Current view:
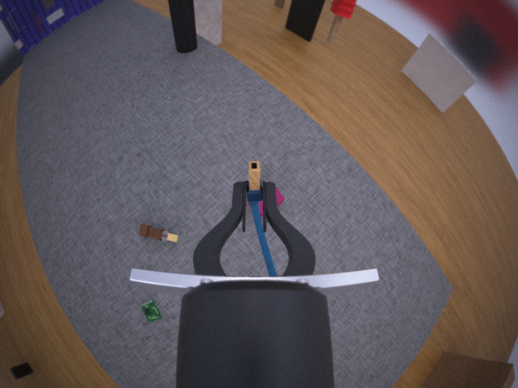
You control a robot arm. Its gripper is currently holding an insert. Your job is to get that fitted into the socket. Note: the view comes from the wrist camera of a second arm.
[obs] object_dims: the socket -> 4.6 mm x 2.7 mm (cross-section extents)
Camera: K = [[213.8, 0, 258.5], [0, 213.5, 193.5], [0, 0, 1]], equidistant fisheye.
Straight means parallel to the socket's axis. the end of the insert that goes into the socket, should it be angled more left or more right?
right

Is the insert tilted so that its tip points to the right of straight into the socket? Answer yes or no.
no

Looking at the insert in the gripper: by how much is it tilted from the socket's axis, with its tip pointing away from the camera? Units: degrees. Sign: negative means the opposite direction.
12

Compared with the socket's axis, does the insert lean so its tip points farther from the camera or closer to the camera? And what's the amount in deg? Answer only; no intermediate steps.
12 deg farther

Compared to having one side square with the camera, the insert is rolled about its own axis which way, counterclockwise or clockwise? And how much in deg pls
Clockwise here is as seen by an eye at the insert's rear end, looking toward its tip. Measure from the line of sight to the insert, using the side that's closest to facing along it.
Unclear from this view: somewhere between 18 deg clockwise and 28 deg counterclockwise. A closer look or another angle would help.

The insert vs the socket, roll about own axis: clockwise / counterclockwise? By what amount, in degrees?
Unclear from this view: somewhere between 33 deg clockwise and 13 deg counterclockwise. I'd look again from closer, or from another side.

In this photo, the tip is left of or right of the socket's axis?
Right

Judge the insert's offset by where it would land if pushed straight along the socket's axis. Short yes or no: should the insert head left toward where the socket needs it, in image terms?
Yes

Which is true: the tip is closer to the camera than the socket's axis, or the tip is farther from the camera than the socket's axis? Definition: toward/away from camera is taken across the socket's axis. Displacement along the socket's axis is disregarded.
Farther
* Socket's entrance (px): x=254, y=165
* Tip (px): x=329, y=43
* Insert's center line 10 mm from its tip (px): x=337, y=21
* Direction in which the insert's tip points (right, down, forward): [-0.13, 0.48, 0.87]
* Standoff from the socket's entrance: 63 mm
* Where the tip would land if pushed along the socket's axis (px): x=308, y=162
